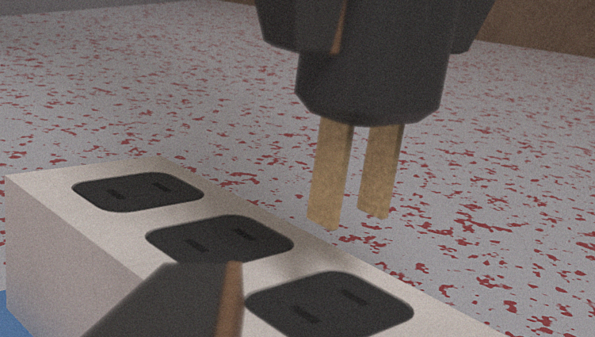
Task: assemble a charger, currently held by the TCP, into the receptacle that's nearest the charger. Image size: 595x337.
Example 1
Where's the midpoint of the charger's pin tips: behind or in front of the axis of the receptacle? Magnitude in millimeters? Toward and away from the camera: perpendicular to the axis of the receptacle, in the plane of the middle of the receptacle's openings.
0 mm
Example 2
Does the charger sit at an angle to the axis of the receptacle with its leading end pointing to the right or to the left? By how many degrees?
1 degree left
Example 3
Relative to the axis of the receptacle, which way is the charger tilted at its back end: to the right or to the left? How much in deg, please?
1 degree right
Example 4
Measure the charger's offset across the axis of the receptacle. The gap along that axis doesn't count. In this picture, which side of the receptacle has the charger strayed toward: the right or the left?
It has strayed toward the right.
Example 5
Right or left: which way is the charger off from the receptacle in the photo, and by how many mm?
Right, 1 mm
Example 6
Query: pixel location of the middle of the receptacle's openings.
(329, 305)
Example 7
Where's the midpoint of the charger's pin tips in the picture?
(347, 219)
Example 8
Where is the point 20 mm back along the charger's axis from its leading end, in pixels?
(365, 108)
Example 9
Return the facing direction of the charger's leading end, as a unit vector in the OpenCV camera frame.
[-0.13, 0.94, 0.32]
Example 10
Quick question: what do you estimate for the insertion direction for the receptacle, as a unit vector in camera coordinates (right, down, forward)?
[-0.11, 0.94, 0.33]
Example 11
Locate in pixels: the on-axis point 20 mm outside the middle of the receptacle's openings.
(344, 203)
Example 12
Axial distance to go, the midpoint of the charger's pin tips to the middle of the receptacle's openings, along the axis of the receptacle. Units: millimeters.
17 mm
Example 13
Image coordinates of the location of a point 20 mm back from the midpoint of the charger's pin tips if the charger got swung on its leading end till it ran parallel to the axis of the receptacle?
(364, 108)
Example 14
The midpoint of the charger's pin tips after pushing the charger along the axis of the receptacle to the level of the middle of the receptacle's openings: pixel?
(334, 305)
